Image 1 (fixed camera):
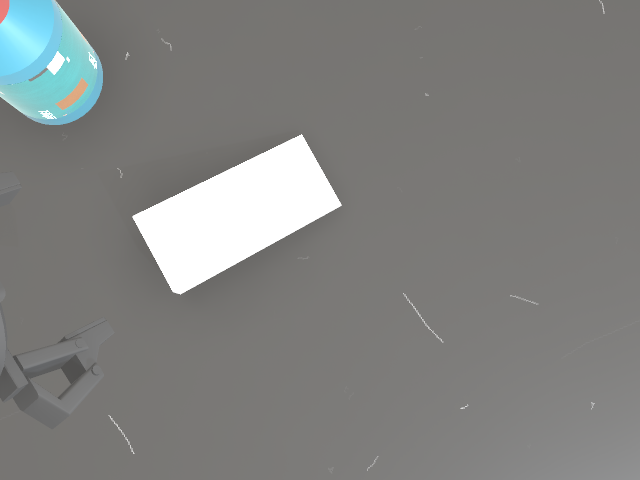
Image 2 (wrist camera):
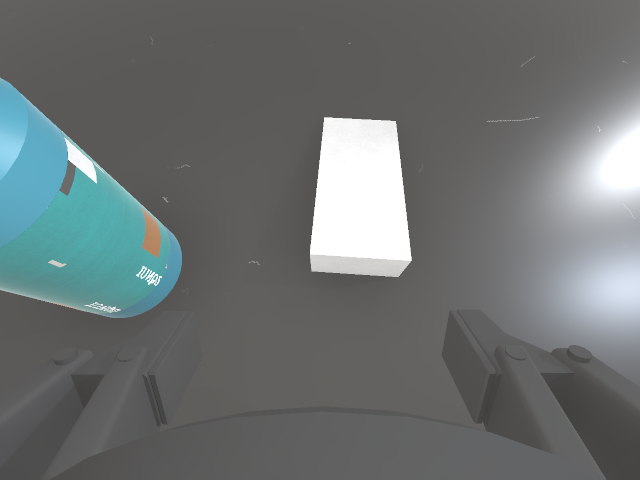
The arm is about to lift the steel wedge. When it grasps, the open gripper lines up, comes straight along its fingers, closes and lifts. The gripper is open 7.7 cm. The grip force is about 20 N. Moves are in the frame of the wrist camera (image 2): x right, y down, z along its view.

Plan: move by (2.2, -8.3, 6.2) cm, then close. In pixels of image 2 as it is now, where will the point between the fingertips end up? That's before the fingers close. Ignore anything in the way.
(364, 134)

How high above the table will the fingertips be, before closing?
3.9 cm

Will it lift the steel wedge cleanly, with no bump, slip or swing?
No.

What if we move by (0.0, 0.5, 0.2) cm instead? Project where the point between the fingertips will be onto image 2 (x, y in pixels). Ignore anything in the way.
(321, 348)

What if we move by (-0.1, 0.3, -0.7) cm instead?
(317, 350)

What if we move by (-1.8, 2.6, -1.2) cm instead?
(256, 442)

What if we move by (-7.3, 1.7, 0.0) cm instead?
(87, 387)

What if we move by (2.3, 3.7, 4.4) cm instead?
(372, 387)

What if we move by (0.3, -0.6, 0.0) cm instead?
(331, 313)

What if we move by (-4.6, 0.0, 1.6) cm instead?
(192, 321)

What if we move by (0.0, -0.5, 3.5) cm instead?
(321, 297)
